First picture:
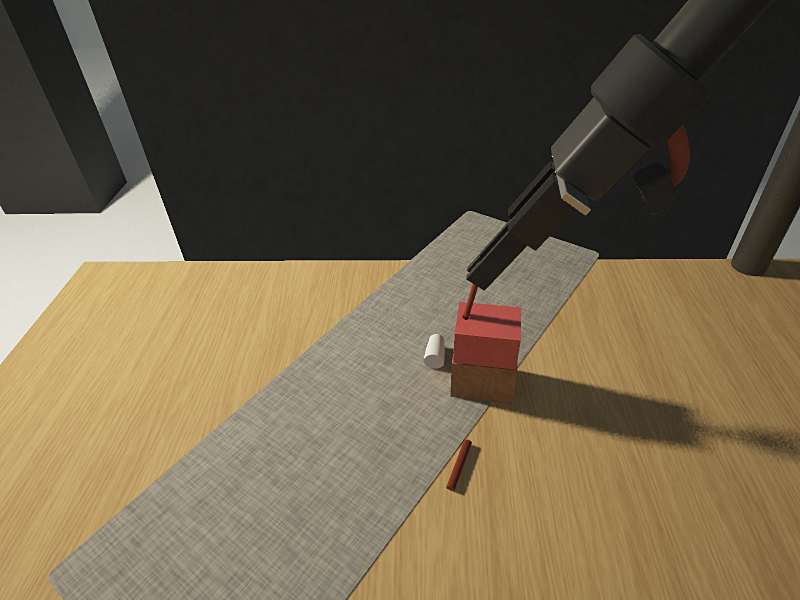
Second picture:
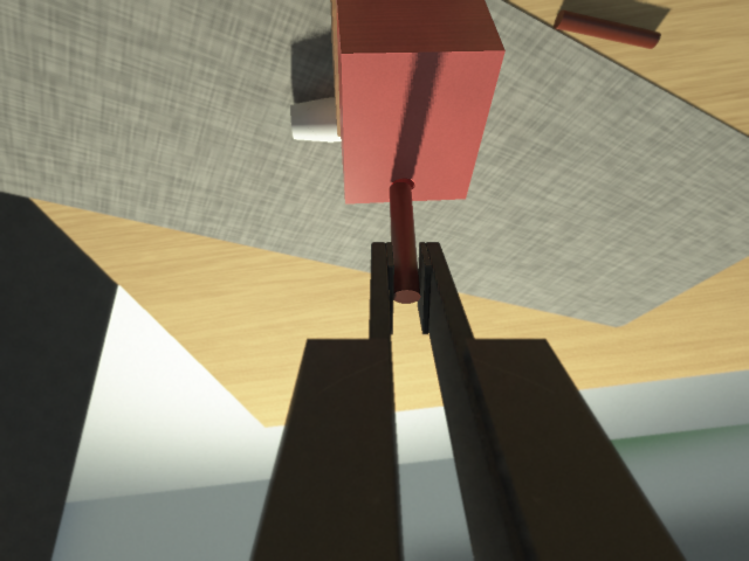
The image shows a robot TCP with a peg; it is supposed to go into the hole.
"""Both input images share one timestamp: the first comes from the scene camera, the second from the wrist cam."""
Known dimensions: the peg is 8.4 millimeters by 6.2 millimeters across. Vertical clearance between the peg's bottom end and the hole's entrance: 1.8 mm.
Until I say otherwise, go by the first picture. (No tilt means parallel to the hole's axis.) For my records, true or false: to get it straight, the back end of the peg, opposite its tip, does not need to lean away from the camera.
True
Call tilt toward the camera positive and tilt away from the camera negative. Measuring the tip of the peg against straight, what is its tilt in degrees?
+5°
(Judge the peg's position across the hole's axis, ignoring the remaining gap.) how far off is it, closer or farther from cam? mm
farther, 1.3 mm
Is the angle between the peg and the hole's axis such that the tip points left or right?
left
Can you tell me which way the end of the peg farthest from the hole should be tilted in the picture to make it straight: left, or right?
Left
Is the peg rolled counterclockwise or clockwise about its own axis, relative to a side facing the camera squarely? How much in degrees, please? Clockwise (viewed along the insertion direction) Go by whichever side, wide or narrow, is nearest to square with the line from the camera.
Unclear from this view: somewhere between 0 degrees and 41 degrees counterclockwise. I'd look again from closer, or from another side.
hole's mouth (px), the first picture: (466, 316)
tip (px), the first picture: (466, 314)
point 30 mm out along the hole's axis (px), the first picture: (467, 293)
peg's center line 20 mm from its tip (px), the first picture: (471, 298)
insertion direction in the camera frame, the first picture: [0.03, 0.76, 0.65]
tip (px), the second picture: (400, 189)
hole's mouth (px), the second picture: (403, 185)
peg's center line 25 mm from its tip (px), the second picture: (402, 232)
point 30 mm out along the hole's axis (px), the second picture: (413, 248)
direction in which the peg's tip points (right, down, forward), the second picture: [0.00, -0.72, 0.70]
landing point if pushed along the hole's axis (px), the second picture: (399, 185)
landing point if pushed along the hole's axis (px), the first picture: (466, 315)
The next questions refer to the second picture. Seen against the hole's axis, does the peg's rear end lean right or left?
left
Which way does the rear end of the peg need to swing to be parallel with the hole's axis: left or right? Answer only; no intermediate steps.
right
